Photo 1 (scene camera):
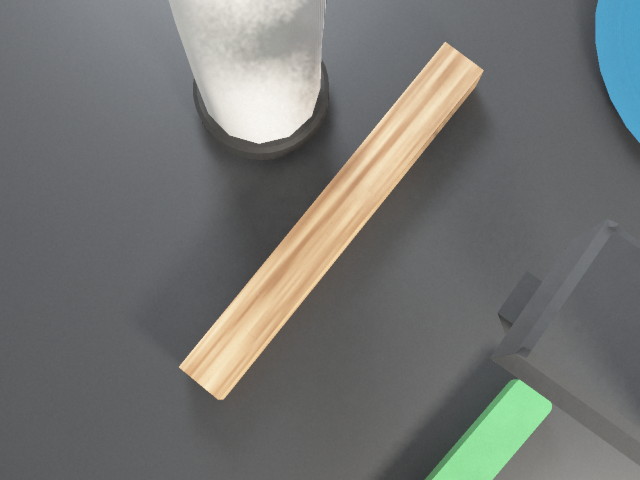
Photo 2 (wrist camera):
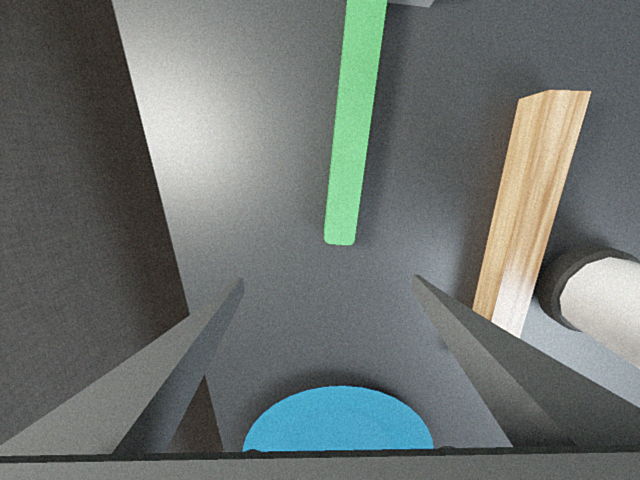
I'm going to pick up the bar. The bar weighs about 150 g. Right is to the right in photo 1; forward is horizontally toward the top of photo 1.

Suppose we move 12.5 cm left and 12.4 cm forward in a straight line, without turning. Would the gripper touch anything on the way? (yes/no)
no
